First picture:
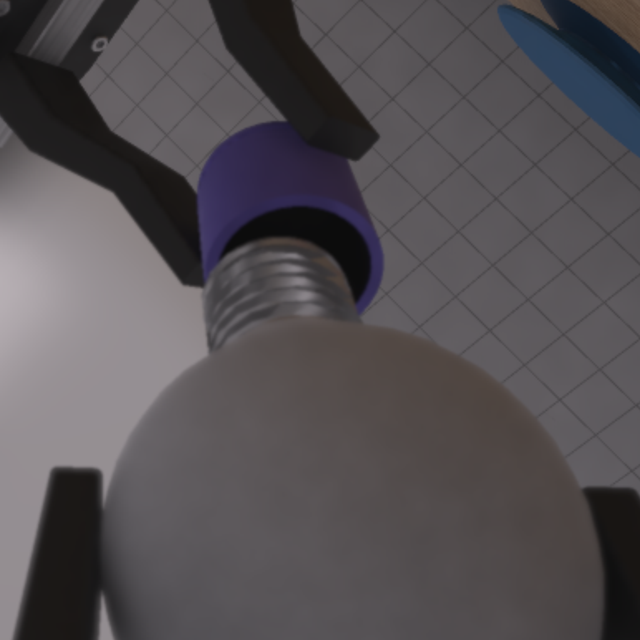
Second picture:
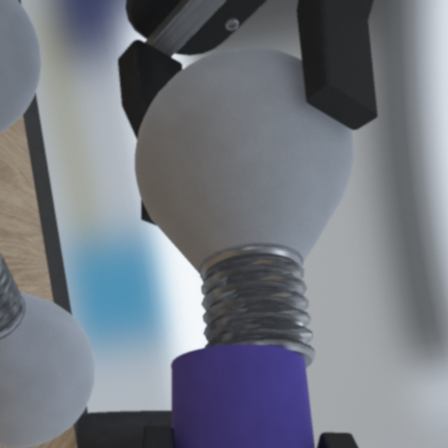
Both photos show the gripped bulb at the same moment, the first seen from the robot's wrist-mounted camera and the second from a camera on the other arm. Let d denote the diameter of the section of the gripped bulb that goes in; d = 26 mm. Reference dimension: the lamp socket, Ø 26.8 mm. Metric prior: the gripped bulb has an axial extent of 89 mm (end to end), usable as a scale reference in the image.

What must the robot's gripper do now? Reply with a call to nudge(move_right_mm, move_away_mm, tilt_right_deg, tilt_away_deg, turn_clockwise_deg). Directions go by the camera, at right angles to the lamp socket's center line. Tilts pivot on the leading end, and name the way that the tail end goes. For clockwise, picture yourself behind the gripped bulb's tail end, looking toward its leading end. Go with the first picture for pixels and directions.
nudge(4.1, -3.7, -1, 1, 0)
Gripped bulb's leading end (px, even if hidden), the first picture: [273, 295]
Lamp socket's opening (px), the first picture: [293, 272]
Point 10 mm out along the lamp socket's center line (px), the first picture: [300, 304]
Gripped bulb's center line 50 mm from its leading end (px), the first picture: [320, 498]
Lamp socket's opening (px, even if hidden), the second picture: [236, 365]
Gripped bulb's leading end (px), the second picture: [259, 364]
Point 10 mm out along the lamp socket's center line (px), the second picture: [234, 326]
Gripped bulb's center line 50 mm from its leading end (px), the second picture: [242, 189]
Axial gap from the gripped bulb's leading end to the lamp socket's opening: 0.4 mm
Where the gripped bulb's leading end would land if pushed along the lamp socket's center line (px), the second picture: [259, 366]
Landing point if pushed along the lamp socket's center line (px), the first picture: [273, 294]
